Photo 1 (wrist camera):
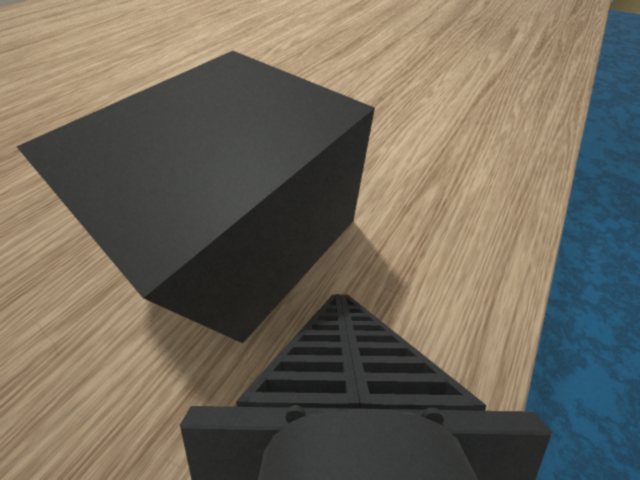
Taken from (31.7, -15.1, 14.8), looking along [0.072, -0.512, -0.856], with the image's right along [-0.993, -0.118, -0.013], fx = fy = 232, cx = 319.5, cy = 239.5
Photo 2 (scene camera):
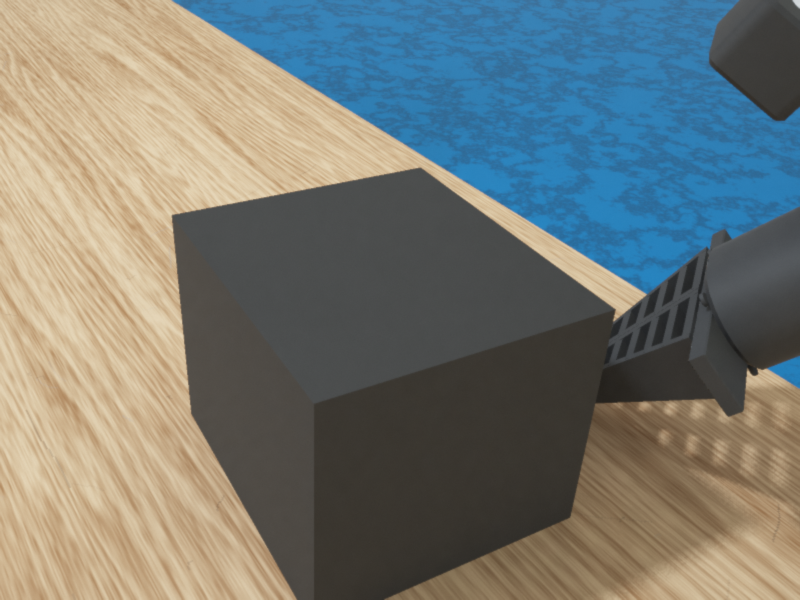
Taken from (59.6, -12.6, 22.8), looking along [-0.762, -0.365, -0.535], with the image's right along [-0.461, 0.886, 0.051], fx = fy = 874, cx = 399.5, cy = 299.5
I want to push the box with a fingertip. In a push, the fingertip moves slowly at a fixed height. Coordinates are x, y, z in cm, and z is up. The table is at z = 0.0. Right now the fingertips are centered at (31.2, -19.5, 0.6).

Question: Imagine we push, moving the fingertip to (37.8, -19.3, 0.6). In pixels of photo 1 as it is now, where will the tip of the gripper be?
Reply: (235, 290)

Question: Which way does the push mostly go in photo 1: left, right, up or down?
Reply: left

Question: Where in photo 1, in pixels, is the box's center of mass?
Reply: (237, 195)

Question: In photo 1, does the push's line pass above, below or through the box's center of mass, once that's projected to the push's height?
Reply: Below it

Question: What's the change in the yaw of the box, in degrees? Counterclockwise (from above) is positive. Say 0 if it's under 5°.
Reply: -22

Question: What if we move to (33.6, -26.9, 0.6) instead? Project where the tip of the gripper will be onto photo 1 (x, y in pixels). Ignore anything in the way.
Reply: (316, 203)
